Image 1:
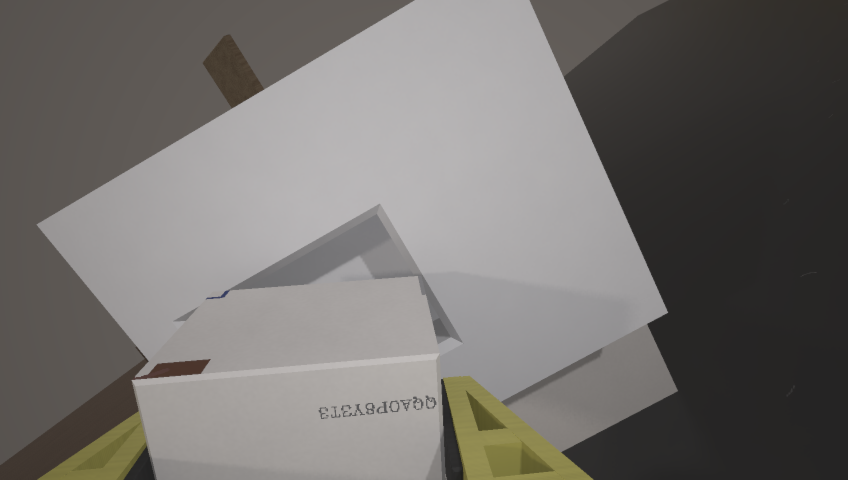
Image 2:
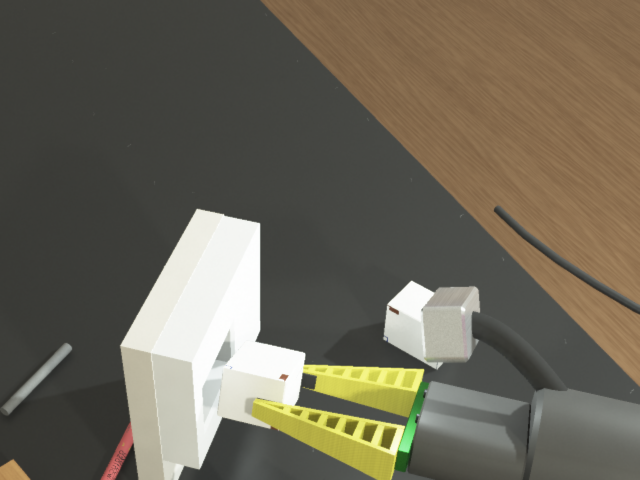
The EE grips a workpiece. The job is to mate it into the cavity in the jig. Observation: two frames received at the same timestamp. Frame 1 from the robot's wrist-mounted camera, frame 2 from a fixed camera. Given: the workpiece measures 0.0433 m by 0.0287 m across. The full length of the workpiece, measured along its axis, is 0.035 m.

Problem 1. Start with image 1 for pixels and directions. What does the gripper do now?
Roll the workpiece 26° counterclockwise, as seen from its tail end. Then guide it straight in.

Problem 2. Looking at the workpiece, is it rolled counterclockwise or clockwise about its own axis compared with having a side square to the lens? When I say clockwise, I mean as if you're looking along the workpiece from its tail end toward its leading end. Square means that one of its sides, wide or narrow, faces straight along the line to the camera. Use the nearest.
counterclockwise
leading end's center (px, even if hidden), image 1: (325, 344)
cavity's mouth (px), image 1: (322, 332)
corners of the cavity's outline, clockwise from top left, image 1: (184, 324), (376, 215), (452, 340), (273, 438)
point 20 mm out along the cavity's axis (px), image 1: (310, 378)
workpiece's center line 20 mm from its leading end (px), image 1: (313, 396)
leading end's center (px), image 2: (231, 376)
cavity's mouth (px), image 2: (219, 375)
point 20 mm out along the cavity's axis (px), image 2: (253, 383)
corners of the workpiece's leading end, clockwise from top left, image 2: (245, 341), (239, 384), (216, 414), (223, 367)
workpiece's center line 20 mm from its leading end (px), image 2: (265, 384)
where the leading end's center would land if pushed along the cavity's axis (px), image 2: (220, 374)
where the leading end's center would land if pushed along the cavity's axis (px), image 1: (329, 331)

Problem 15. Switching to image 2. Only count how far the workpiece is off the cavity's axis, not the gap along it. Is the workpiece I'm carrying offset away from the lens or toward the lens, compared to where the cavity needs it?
It's offset away from the lens.

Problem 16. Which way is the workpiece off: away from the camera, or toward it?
away
